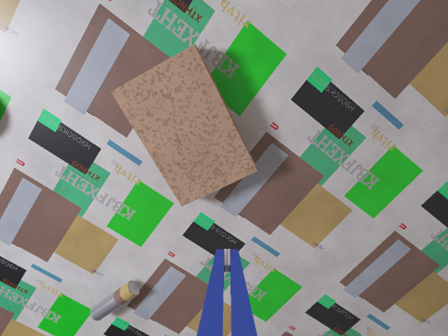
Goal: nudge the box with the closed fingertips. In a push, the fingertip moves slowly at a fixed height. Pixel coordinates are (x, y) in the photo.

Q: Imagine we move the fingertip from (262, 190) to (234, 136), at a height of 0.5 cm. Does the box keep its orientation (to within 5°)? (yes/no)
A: no

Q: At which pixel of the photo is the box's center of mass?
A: (189, 130)
